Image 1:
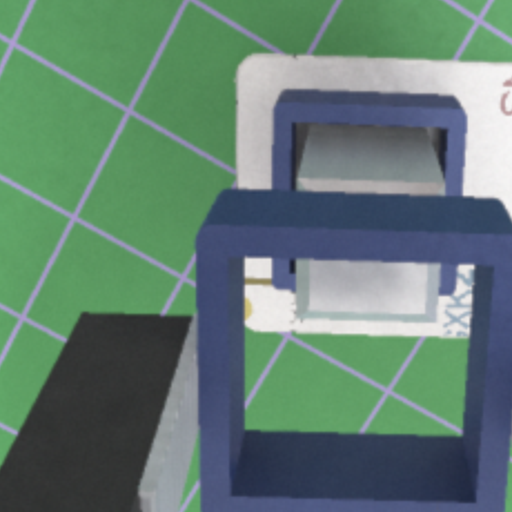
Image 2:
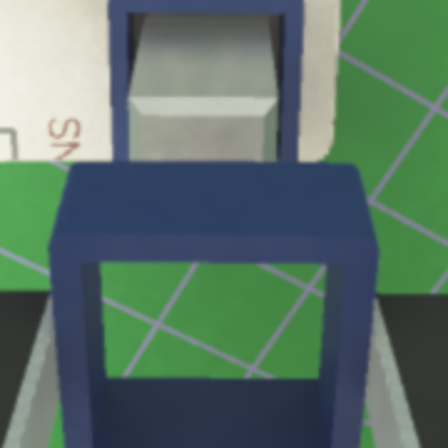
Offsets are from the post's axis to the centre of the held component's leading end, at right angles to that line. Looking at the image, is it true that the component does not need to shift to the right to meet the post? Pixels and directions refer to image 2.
Yes

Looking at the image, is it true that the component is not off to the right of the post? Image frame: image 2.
No
